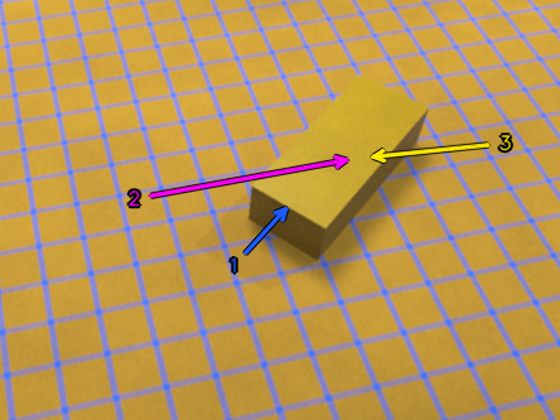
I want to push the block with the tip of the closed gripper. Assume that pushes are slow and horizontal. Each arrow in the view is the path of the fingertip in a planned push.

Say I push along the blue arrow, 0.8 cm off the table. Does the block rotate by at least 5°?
No
